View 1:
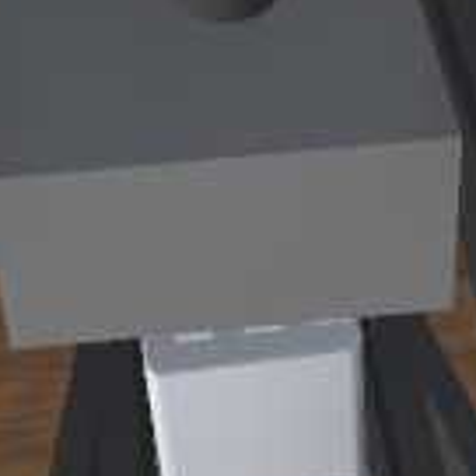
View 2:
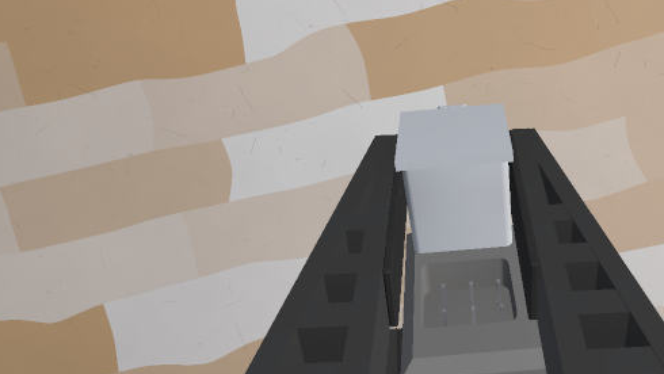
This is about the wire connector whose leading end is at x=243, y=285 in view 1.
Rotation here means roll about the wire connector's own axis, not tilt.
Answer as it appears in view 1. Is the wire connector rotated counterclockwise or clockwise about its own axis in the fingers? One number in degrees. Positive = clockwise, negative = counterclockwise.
0
